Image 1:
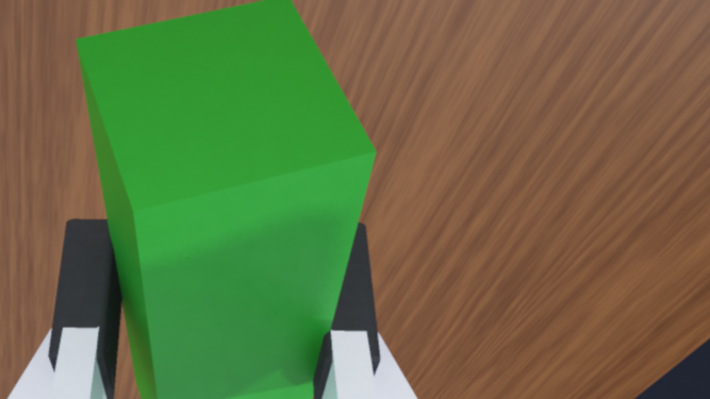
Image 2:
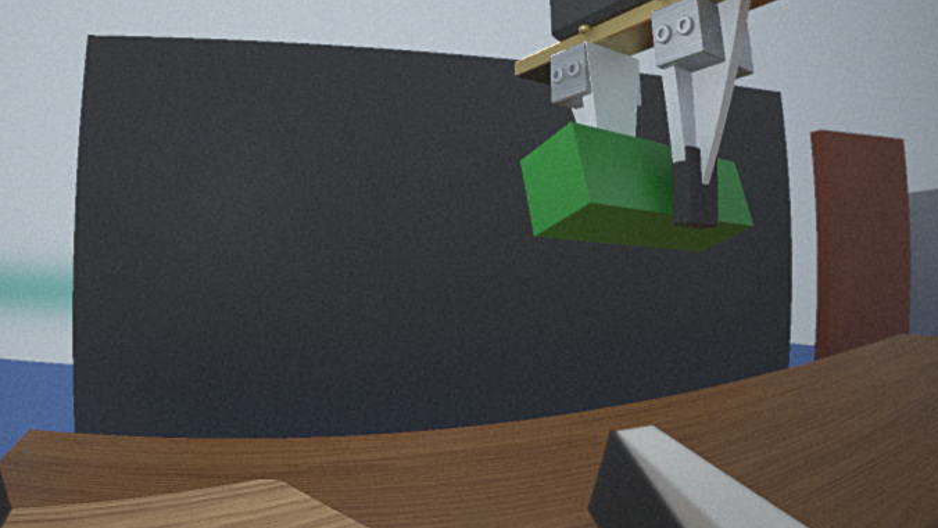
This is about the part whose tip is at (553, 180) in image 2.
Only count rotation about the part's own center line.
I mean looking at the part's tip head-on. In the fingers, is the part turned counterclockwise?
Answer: yes
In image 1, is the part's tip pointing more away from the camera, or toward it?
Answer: toward
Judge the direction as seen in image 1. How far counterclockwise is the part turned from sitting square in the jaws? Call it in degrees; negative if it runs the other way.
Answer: 18.4
